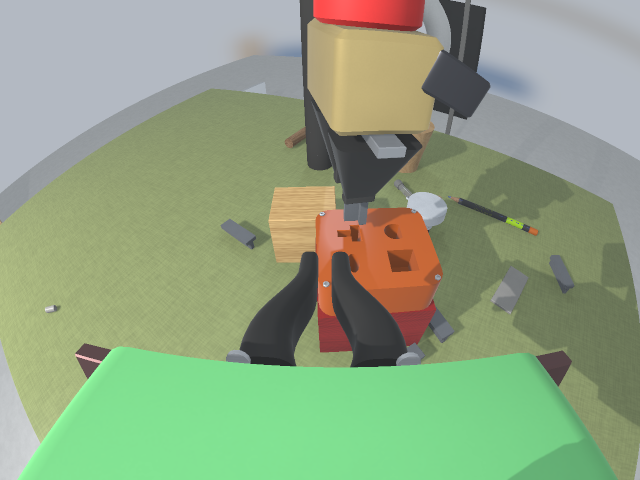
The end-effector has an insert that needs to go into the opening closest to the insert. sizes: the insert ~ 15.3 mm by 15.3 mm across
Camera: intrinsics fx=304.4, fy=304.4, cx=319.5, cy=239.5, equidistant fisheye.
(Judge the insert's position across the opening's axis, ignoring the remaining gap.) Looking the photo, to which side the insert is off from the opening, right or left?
Right
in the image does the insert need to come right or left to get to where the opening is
left
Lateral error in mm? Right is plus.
2.8 mm
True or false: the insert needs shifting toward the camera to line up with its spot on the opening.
True
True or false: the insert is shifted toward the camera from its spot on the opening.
False
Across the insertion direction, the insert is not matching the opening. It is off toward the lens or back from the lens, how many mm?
Back from the lens, 6.1 mm.
